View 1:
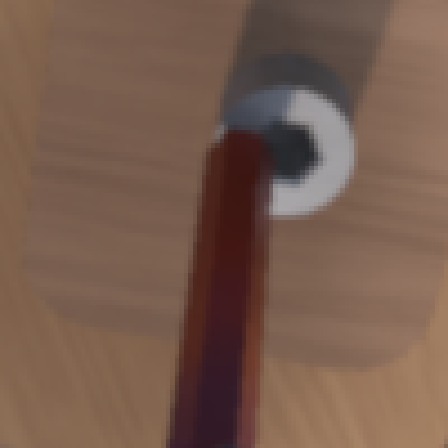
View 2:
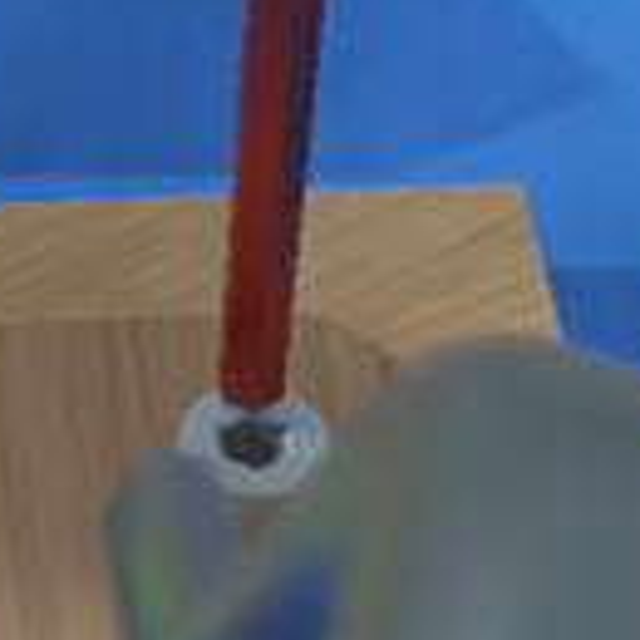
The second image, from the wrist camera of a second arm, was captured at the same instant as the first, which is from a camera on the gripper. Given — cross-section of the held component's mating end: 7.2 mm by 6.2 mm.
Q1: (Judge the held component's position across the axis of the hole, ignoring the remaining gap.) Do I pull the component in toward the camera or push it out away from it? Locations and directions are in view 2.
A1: Pull it in toward the camera, 4.3 mm.
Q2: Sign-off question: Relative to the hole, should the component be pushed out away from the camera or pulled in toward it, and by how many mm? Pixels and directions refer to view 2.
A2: In toward the camera, 4.3 mm
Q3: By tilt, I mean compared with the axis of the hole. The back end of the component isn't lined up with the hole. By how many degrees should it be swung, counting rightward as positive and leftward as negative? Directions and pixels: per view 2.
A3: +2.4°
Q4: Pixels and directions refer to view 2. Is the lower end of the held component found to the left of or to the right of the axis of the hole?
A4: left
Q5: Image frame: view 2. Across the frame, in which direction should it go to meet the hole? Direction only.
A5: right
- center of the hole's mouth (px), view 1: (284, 152)
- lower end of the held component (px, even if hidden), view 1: (240, 154)
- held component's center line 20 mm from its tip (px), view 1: (230, 254)
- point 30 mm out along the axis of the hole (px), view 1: (277, 295)
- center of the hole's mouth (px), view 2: (254, 438)
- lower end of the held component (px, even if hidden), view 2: (249, 391)
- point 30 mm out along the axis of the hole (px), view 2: (290, 215)
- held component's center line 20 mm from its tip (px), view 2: (262, 245)
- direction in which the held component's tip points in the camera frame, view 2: [0.05, 0.57, 0.82]
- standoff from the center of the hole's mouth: 2.0 mm
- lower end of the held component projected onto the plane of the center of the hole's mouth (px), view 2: (247, 405)
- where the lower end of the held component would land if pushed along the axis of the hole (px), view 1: (241, 146)
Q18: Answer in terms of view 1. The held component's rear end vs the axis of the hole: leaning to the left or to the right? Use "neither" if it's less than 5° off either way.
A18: neither
